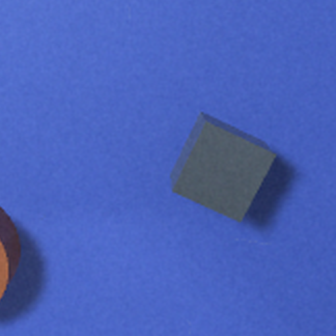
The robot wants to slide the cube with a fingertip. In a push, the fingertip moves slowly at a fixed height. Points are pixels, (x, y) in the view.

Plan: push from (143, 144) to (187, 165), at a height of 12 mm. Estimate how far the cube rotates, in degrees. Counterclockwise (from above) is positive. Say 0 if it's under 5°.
17
